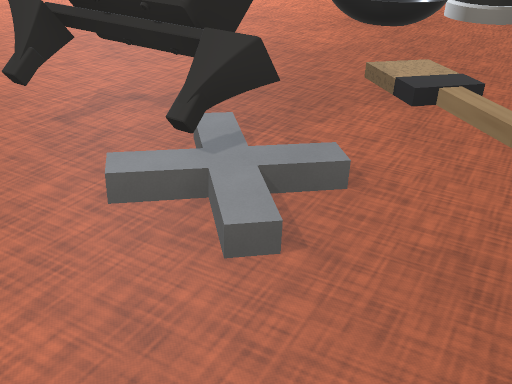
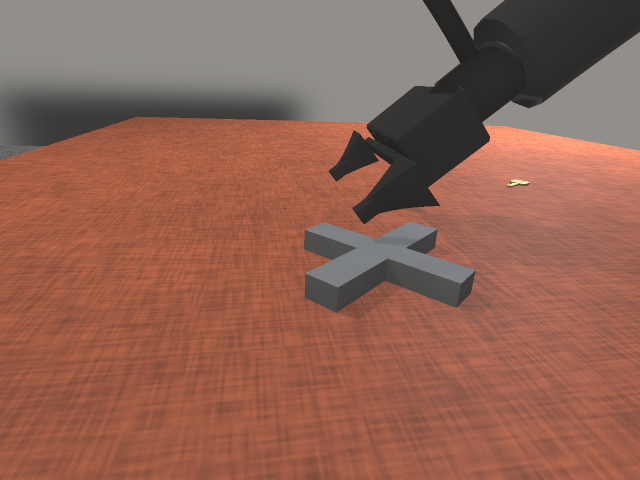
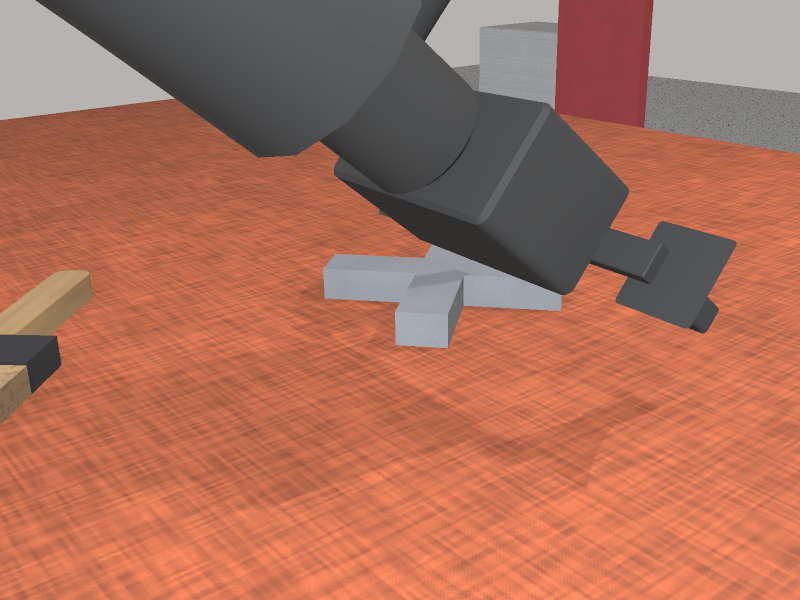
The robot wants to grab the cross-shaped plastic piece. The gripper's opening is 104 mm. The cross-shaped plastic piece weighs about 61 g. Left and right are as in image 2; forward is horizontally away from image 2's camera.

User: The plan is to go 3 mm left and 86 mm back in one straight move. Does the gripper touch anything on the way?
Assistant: No.
